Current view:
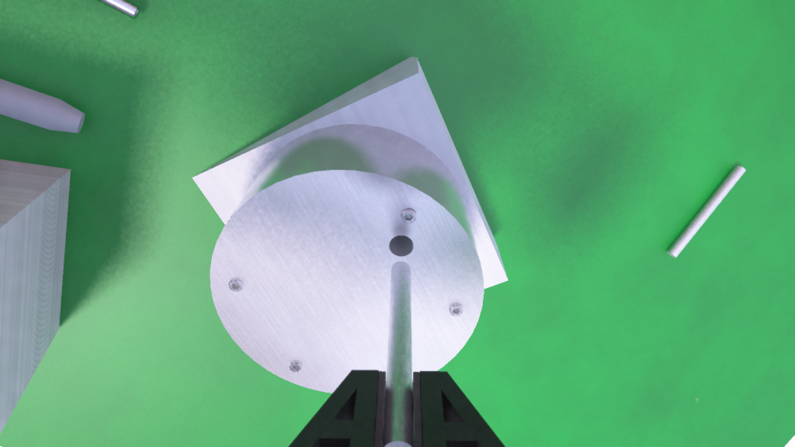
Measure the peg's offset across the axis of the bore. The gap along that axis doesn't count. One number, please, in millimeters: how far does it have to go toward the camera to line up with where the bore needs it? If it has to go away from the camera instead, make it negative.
+0.8 mm
